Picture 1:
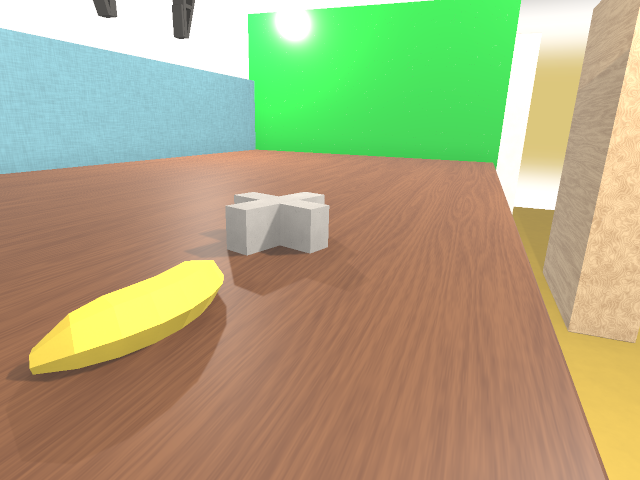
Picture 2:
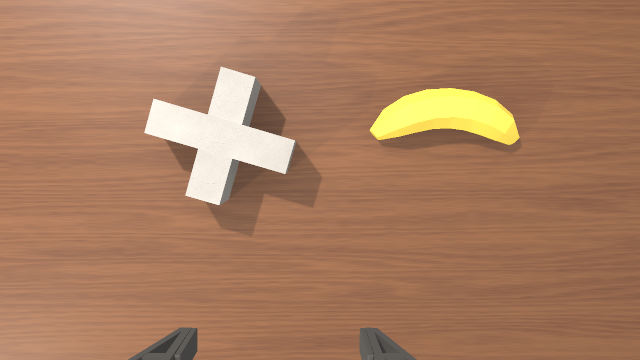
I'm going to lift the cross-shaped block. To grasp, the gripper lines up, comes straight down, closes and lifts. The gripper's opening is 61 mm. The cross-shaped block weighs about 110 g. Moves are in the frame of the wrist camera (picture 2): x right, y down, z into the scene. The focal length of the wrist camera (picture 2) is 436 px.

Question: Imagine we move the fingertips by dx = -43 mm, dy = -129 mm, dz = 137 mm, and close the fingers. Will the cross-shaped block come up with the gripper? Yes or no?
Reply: Yes
